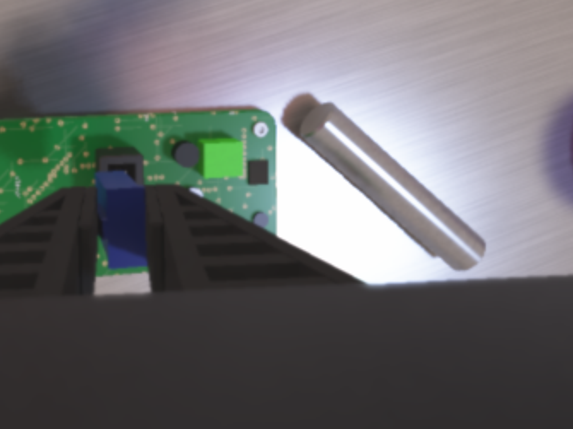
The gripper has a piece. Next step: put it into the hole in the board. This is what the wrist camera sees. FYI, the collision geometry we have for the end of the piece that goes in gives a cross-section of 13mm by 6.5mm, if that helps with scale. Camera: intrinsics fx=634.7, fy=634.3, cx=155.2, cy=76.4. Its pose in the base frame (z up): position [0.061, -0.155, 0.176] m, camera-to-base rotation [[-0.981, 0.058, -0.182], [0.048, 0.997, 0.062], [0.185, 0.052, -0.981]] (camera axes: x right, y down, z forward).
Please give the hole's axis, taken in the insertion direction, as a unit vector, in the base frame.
[0.00, 0.00, -1.00]
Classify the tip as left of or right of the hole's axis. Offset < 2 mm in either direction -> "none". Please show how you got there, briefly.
Tip at [110, 200], hole at [122, 190]
Gap along the axis ≈ 17.9 mm
Pushed straight in, it lands at [101, 182]
Its miss has a component of 20.5 px left
Scale that way ≈ 3.91 px/mm
Offset = 20.5 / 3.91 = 5.2 mm
Answer: left
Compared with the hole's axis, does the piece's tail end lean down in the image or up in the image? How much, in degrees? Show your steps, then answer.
Tip at [110, 200]
20 mm back along its center line: [120, 217]
If it were straight, that would be at [121, 224]
The difference has a component of 6.9 px up in the image
At about 5.04 px/mm, that's 6.9 / 5.04 = 1.4 mm
Its tail end leans asin(1.4 / 20) = 4° that way, so its tip points down in the image
Answer: up, 4°
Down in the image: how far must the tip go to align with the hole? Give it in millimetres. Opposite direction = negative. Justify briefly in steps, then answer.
Tip at [110, 200], hole at [122, 190]
Gap along the axis ≈ 17.9 mm
Pushed straight in, it lands at [101, 182]
Its miss has a component of 8.0 px up in the image
Scale that way ≈ 3.88 px/mm
Offset = 8.0 / 3.88 = 2.1 mm
Answer: 2.1
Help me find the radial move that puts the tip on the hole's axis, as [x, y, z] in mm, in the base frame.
[-5.1, 2.3, 0.0]
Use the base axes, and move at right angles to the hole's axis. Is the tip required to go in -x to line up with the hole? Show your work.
Move right ≈ 5.3 mm, along [-1.00, 0.05, 0.00]
Move down in the image ≈ 2.1 mm, along [0.05, 1.00, 0.00]
x: 5.3 × -1.0 + 2.1 × 0.05 = -5.2 mm
Answer: yes
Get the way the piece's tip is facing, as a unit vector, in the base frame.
[-0.01, 0.07, -1.00]
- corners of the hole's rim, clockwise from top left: [108, 164], [135, 162], [136, 215], [109, 217]
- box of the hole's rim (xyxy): [108, 162, 136, 217]
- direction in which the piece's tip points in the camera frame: [-0.18, 0.02, 0.98]
